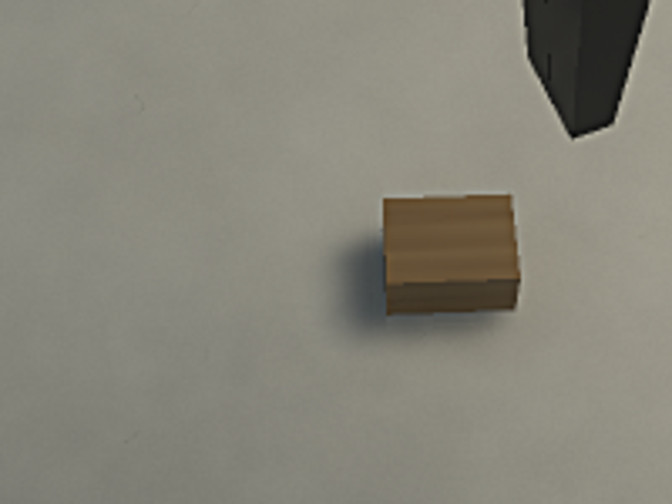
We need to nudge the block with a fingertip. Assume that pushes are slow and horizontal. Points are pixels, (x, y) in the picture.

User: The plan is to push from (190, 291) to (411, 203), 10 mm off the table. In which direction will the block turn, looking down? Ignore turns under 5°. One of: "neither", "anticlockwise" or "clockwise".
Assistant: clockwise
